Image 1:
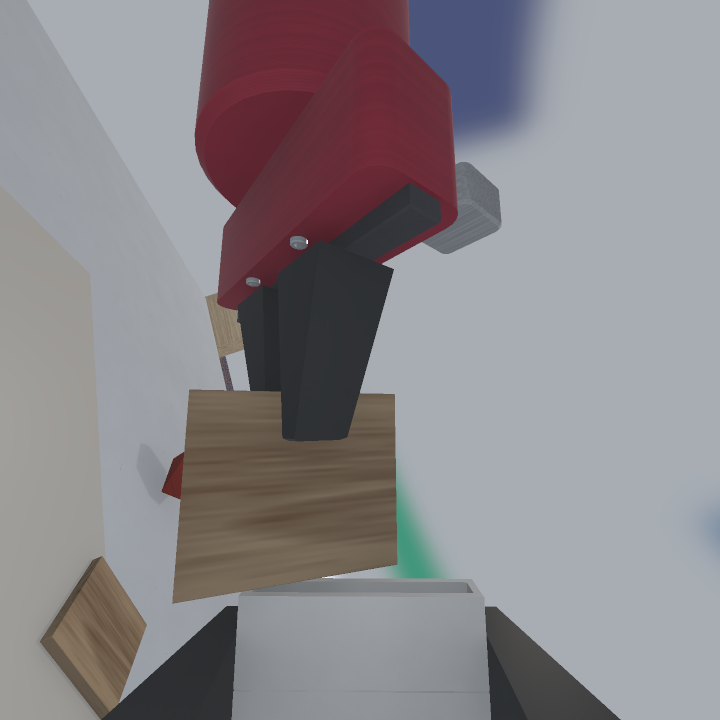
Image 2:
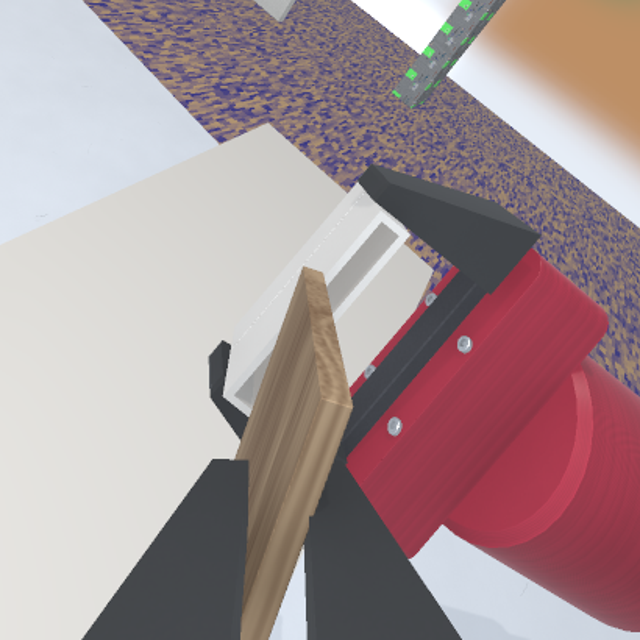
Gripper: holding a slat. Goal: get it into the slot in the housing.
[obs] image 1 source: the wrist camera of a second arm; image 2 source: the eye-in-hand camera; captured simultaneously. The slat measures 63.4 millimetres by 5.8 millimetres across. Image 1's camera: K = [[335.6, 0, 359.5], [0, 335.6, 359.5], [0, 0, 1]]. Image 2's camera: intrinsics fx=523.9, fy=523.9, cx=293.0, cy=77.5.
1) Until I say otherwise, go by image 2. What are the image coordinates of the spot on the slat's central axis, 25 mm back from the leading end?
(275, 444)
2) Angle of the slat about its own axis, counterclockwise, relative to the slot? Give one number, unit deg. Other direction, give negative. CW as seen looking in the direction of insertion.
+21
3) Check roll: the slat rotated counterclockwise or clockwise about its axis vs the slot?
Counterclockwise
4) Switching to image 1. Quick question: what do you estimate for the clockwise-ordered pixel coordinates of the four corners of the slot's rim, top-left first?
(256, 581), (466, 582), (473, 593), (249, 592)
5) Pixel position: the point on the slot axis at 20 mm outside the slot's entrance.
(361, 514)
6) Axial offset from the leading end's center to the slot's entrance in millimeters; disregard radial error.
2.8 mm
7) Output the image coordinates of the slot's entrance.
(361, 586)
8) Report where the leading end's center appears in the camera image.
(295, 577)
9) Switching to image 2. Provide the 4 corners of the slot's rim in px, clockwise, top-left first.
(381, 221), (399, 236), (251, 409), (233, 395)
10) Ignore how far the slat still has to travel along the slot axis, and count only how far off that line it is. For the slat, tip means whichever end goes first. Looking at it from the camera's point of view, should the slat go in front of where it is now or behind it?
front
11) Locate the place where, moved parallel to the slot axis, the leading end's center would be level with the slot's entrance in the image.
(274, 370)
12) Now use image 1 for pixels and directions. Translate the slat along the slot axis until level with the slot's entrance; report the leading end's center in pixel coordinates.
(295, 588)
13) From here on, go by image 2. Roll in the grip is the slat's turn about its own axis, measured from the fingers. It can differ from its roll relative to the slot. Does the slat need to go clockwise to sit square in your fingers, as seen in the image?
No
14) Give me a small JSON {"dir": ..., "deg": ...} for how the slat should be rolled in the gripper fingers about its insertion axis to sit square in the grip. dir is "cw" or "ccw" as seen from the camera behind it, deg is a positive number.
{"dir": "ccw", "deg": 18}
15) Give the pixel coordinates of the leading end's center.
(274, 376)
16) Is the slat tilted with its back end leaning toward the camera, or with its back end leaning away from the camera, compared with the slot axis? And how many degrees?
Away, 1°
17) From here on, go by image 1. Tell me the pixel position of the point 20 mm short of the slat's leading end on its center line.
(297, 505)
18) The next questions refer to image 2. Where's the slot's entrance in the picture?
(316, 315)
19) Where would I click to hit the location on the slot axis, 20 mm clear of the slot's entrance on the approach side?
(322, 357)
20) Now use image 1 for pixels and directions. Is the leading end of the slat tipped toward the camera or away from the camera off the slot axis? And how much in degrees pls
Away, 1°
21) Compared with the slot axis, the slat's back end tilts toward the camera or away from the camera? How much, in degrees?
Toward, 1°
